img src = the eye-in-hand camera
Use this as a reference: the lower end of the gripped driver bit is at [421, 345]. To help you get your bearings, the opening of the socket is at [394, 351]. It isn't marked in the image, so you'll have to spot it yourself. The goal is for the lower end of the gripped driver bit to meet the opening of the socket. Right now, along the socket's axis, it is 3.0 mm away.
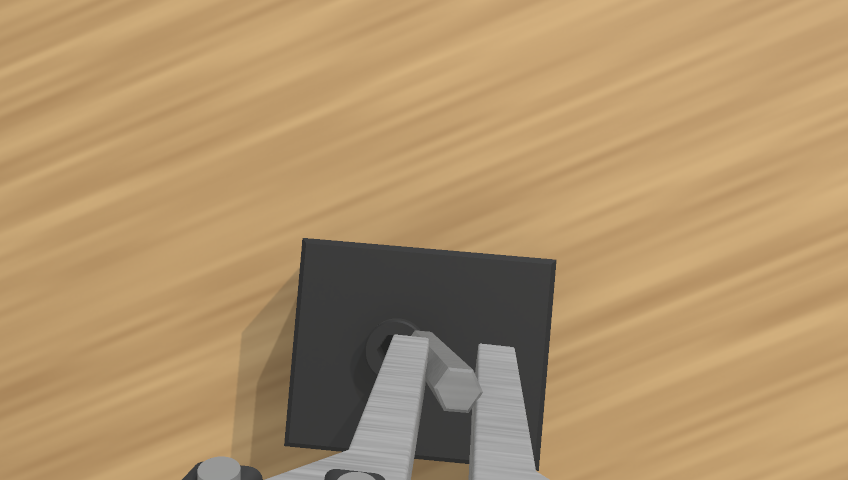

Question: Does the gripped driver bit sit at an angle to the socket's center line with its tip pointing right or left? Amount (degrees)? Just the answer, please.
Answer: left, 8.0 degrees
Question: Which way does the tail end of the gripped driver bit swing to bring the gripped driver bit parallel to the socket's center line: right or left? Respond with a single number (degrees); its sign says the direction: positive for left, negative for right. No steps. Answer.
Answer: 8.0
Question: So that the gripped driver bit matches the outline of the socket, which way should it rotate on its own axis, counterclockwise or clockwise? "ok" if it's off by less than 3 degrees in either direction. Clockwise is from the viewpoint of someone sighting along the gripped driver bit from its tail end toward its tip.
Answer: ok
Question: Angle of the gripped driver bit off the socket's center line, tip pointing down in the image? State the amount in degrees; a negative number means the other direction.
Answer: -0.2
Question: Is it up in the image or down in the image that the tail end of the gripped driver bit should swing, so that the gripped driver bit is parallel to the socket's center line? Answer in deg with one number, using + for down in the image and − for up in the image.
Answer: -0.2
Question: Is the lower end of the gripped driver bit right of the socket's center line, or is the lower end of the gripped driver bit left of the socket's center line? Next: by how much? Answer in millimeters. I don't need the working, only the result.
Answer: right, 5.8 mm
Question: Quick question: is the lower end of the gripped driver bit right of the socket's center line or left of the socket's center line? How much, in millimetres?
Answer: right, 5.8 mm
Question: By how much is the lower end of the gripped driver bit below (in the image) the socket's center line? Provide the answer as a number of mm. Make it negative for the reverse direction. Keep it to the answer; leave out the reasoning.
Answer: -1.6
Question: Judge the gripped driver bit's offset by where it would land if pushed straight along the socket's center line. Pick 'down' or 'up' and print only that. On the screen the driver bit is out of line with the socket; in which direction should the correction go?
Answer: down
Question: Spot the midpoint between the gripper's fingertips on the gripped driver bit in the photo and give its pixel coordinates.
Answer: [451, 366]
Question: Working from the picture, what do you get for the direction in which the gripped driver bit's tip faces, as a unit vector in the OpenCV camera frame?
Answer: [-0.10, 0.01, 1.00]
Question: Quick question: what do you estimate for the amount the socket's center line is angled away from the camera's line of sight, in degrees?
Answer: 8.0 degrees
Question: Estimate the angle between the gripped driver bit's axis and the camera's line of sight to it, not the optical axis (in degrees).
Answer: 7.9 degrees
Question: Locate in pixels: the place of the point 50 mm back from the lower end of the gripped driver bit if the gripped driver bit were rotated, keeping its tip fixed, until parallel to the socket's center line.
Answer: [403, 380]
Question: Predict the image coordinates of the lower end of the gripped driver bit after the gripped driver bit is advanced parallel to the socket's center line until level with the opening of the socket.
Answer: [422, 343]
